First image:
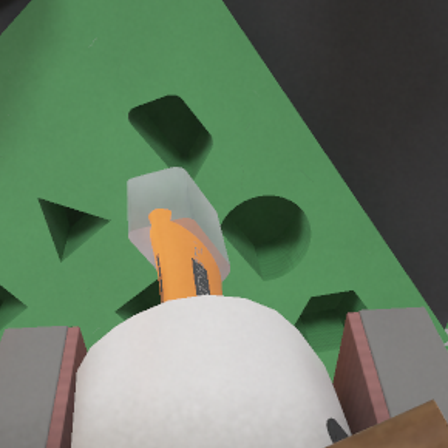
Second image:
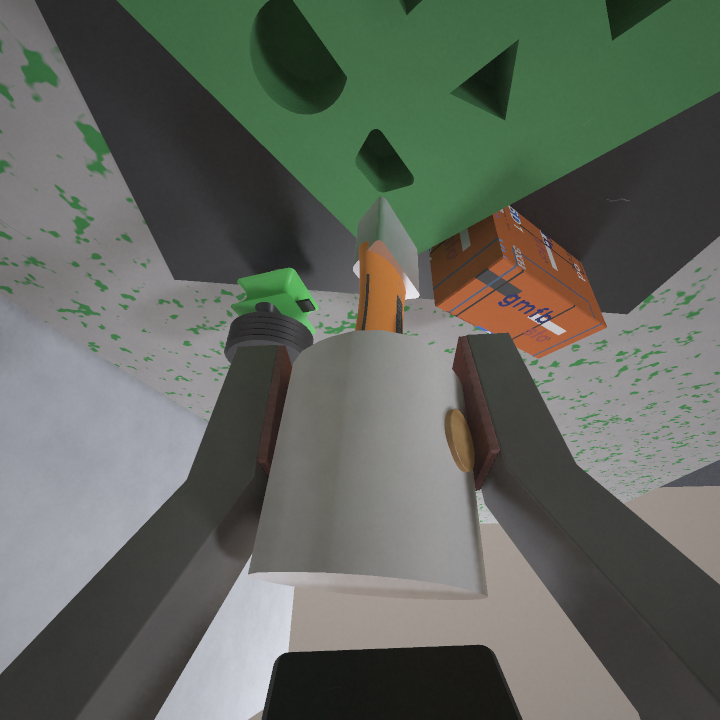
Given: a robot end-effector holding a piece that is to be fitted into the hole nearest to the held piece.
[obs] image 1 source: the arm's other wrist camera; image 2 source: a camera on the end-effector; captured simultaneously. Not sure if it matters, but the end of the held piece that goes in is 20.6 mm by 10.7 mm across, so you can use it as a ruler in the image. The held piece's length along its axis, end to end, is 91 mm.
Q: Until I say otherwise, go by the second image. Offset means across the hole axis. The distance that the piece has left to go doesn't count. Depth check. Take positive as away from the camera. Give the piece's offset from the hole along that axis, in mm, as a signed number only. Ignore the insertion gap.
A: -1.8
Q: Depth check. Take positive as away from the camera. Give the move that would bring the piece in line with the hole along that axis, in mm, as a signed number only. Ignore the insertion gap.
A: +1.8
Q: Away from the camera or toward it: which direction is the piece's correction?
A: Away from the camera.
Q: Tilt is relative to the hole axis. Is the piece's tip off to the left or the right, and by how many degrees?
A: The right, 2°
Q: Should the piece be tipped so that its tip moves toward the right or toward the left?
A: Its tip should move toward the left.
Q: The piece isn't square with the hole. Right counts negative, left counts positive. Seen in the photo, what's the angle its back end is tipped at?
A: 2°
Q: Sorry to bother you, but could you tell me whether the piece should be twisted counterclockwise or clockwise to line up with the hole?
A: Counterclockwise
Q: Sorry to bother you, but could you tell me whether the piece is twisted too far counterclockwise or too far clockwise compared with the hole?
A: Clockwise
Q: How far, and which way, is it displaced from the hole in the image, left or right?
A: 0.8 mm right
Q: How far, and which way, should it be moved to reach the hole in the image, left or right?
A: 0.8 mm left
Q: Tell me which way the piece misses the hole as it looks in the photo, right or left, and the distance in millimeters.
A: Right, 0.8 millimeters
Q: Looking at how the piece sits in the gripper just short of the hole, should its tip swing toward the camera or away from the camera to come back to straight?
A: Its tip should swing 5° toward the camera.
